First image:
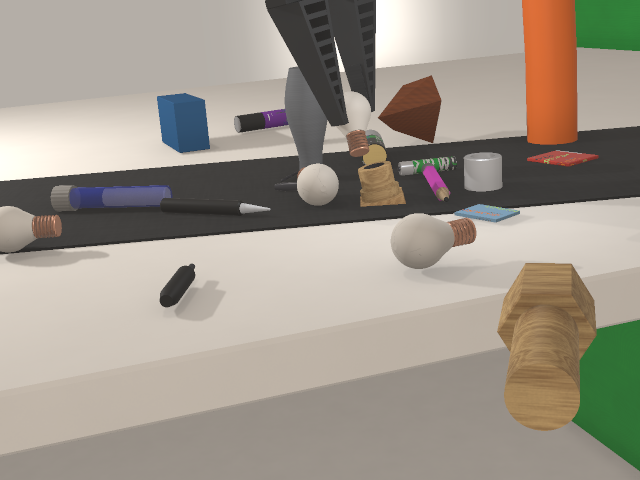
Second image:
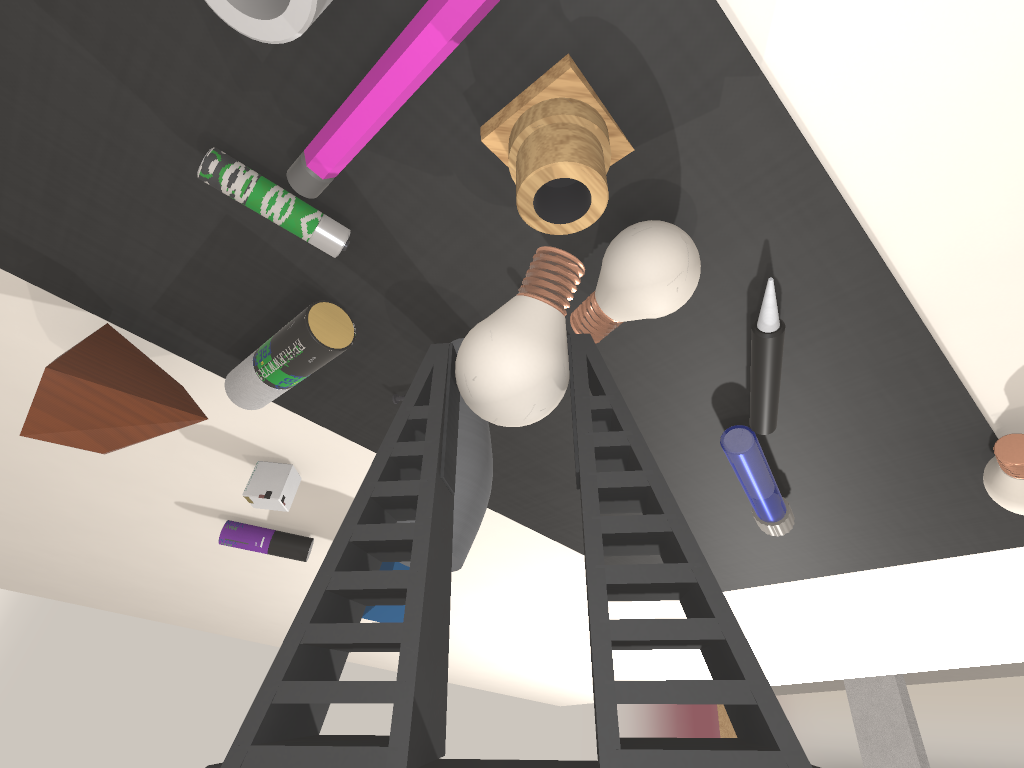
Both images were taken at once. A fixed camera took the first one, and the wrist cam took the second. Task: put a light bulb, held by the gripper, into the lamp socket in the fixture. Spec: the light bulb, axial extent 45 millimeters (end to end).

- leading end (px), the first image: [359, 152]
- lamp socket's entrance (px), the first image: [374, 165]
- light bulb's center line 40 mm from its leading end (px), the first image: [347, 100]
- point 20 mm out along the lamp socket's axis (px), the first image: [367, 137]
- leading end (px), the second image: [561, 259]
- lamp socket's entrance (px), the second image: [562, 202]
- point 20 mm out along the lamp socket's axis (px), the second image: [566, 262]
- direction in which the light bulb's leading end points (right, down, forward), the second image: [0.40, -0.91, 0.10]
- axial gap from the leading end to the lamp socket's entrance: 9.9 mm
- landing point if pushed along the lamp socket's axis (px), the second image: [559, 231]
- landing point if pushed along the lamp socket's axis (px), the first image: [363, 166]
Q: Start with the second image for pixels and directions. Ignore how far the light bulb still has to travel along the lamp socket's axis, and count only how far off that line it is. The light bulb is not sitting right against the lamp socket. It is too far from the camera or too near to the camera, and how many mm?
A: Too far from the camera, by 9.7 mm.
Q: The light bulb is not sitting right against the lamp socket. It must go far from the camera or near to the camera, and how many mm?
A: Near to the camera, by 9.7 mm.
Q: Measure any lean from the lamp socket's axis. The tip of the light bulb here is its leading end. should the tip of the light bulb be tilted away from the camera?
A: yes
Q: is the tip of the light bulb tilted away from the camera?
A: no
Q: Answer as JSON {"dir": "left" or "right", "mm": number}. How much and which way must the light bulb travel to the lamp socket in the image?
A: {"dir": "right", "mm": 1.2}
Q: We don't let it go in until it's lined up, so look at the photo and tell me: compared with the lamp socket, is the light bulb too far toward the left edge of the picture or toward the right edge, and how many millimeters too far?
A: Toward the left edge, 1.2 mm
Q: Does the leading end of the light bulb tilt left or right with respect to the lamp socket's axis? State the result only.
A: right
